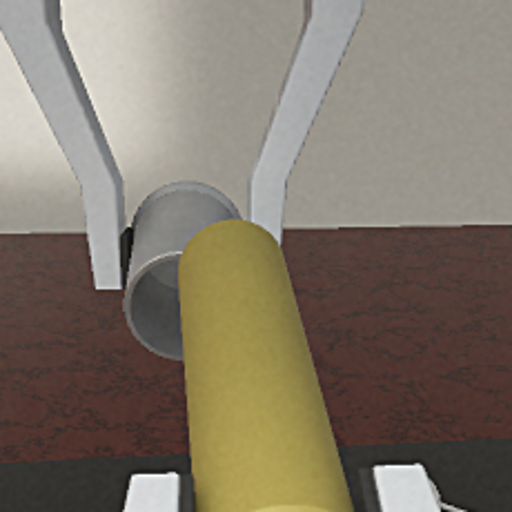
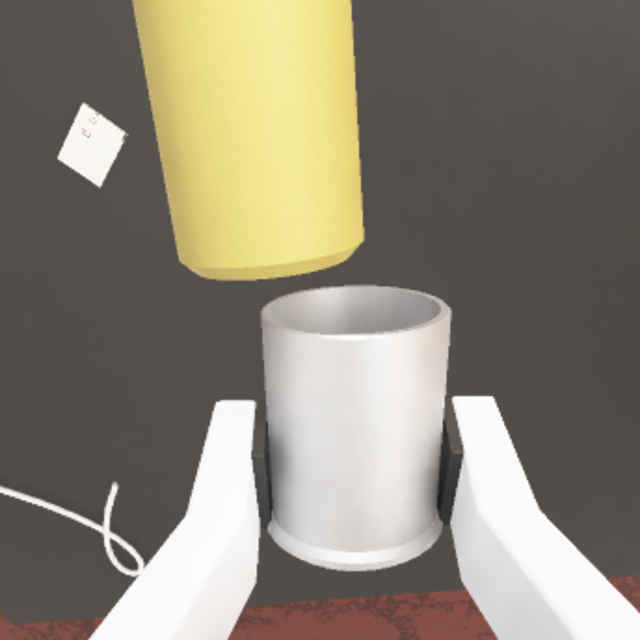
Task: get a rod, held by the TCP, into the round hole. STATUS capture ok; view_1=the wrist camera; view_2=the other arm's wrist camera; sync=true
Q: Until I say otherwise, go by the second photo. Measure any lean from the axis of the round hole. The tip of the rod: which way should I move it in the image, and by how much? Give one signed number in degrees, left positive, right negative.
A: 4°
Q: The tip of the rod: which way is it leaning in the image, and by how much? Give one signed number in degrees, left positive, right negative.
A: -4°
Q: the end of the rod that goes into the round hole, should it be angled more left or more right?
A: left
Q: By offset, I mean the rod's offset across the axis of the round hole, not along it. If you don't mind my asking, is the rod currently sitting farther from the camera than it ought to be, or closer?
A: closer
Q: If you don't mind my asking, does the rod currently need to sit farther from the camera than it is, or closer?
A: farther
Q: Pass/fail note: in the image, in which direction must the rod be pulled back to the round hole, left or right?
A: Right
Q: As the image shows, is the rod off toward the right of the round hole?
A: No
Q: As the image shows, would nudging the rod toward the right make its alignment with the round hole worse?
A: No
